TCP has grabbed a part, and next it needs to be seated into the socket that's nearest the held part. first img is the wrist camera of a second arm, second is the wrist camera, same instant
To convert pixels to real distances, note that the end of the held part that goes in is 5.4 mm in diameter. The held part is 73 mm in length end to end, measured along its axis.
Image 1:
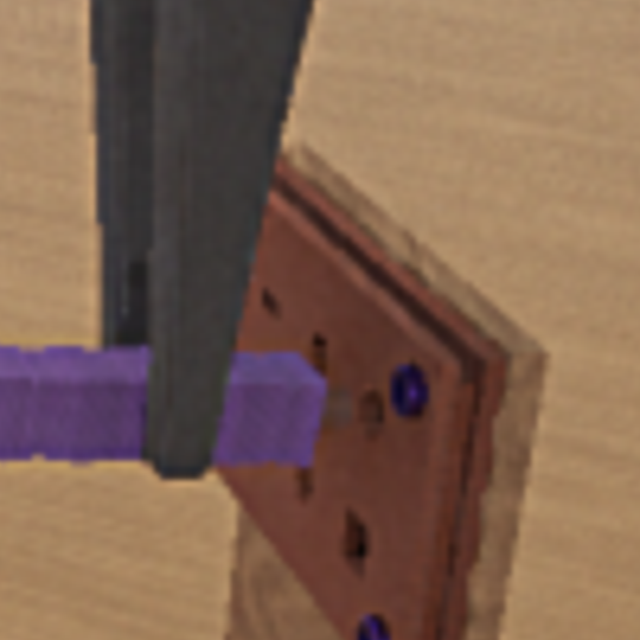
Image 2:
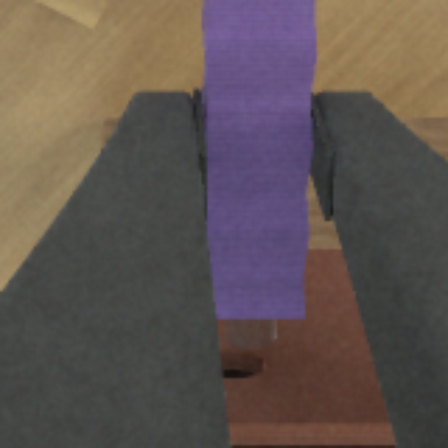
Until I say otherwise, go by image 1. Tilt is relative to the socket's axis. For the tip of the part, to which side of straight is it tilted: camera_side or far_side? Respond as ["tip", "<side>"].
["tip", "far_side"]

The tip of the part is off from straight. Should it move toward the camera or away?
toward

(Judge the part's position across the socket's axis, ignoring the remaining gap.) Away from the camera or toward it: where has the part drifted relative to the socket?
Away from it

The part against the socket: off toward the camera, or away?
away

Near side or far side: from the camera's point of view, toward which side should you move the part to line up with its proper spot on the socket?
Near side

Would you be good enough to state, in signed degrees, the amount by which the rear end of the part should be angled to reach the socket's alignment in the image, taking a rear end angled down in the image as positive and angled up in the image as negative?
+5°
